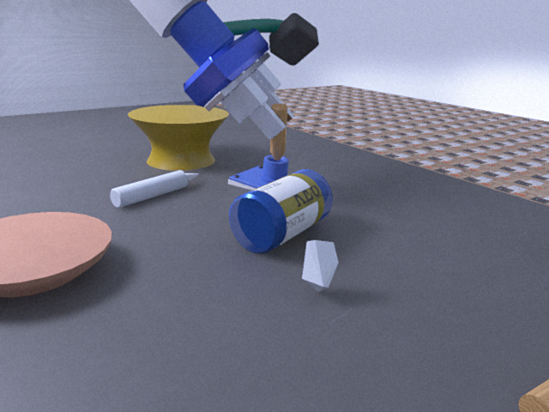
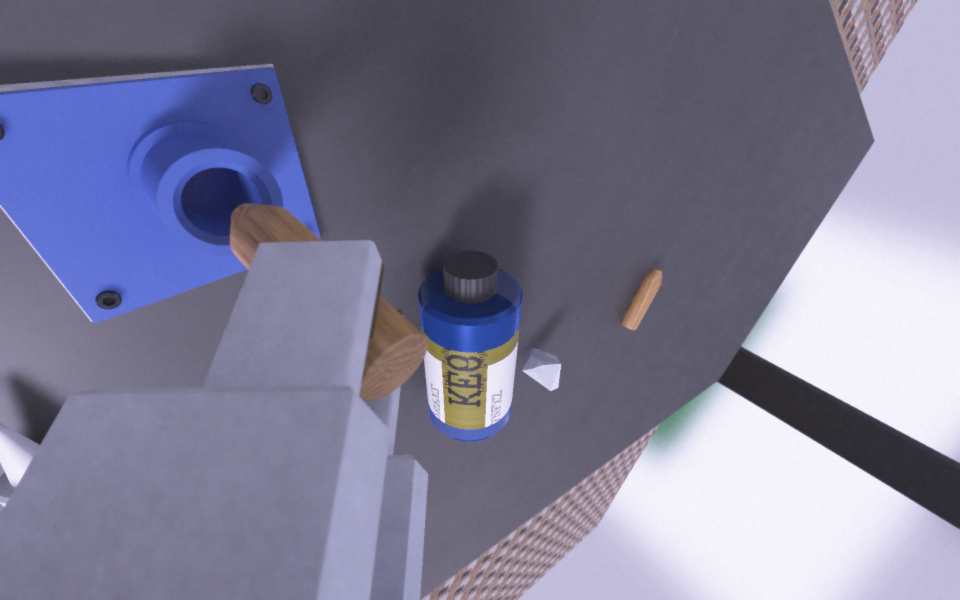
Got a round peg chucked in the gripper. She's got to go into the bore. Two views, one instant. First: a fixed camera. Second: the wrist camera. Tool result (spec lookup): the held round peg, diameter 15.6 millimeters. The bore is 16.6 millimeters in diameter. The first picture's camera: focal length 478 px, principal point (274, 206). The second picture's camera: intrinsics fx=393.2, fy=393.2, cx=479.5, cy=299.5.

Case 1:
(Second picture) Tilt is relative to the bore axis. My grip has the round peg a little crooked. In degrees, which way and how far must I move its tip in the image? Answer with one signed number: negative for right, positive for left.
-4°
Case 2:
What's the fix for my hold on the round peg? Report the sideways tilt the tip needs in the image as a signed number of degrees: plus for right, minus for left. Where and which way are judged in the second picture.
4°
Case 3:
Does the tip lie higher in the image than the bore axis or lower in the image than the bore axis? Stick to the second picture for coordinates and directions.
lower
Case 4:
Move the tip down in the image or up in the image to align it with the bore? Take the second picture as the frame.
up
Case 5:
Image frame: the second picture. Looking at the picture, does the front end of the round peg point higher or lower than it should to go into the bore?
higher
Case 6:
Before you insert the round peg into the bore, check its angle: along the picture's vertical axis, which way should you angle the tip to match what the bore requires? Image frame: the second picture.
Down
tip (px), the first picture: (277, 158)
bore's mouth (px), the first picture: (276, 159)
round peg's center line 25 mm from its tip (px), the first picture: (278, 136)
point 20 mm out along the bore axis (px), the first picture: (278, 140)
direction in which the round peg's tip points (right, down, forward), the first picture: [-0.03, 0.81, 0.59]
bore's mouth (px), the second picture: (226, 205)
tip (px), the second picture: (246, 216)
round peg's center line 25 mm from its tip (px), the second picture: (303, 273)
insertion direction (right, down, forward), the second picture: [-0.68, -0.45, 0.57]
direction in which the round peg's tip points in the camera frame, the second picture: [-0.72, -0.58, 0.39]
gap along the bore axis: 2.0 mm
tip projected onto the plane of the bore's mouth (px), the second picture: (244, 213)
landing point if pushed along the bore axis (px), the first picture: (277, 160)
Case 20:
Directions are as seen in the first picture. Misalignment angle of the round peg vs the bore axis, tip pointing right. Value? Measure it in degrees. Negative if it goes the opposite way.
3
